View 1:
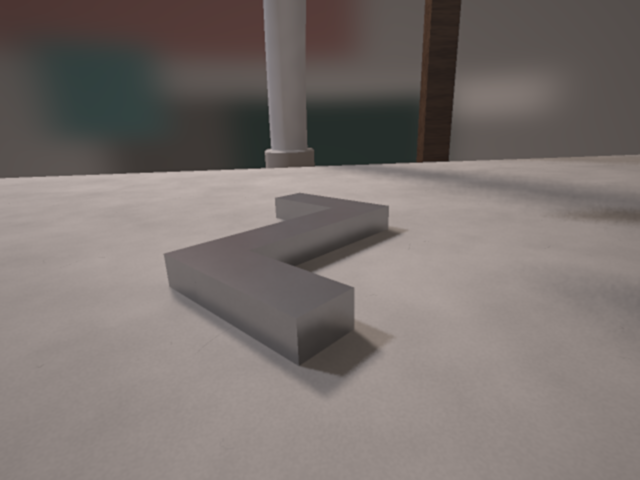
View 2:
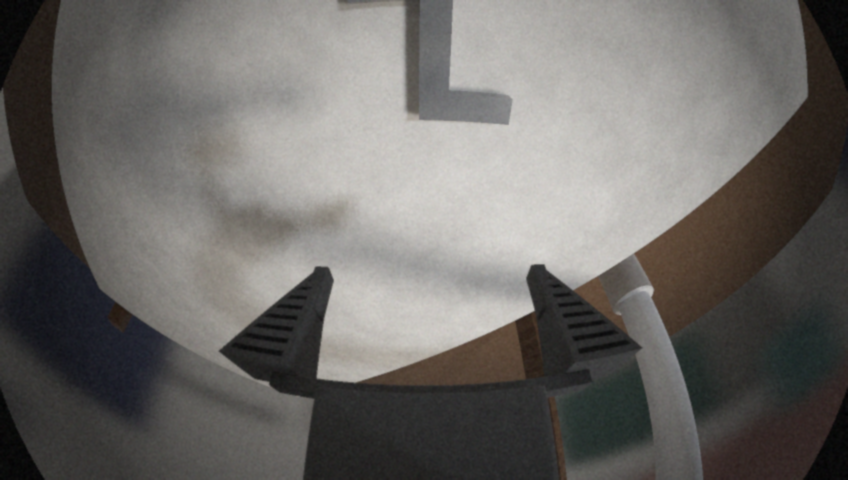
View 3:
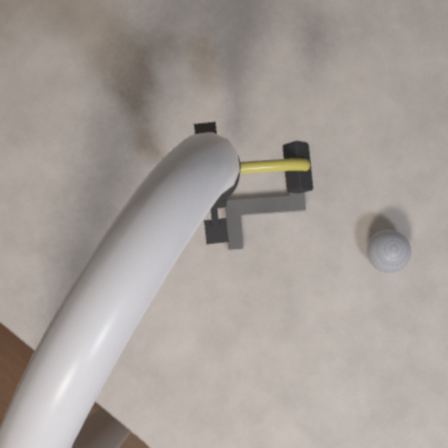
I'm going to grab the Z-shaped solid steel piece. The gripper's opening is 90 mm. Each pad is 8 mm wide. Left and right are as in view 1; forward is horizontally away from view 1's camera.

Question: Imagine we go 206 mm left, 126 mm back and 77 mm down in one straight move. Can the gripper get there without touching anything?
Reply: Yes.
